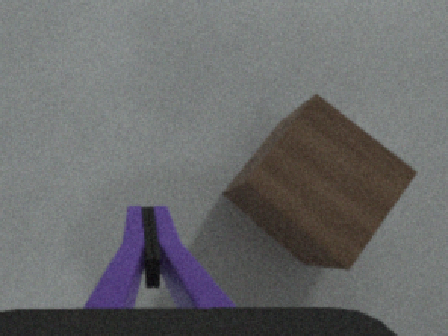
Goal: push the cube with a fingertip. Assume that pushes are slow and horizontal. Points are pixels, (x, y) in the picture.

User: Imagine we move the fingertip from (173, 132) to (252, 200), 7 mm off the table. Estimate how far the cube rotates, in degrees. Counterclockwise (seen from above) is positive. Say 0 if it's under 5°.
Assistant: 47
